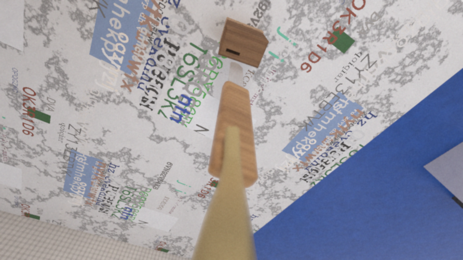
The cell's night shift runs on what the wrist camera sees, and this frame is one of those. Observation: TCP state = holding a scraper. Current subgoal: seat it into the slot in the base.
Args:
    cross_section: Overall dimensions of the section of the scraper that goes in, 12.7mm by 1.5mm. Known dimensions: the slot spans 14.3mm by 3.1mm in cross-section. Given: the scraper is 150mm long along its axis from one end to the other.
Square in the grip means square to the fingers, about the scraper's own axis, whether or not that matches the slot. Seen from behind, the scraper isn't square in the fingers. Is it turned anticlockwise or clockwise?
clockwise
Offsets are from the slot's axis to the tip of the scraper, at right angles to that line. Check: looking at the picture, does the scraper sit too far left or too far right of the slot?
Too far right
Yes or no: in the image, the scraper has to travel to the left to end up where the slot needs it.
Yes
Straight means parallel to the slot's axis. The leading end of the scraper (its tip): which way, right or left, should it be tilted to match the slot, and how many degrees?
Left, 1.7°
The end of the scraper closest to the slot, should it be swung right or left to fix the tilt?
It should be swung left.
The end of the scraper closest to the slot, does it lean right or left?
It leans right.
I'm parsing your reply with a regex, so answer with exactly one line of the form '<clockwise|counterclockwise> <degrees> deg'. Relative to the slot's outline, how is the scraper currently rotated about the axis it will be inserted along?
clockwise 7.8 deg
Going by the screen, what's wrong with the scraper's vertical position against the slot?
It's low
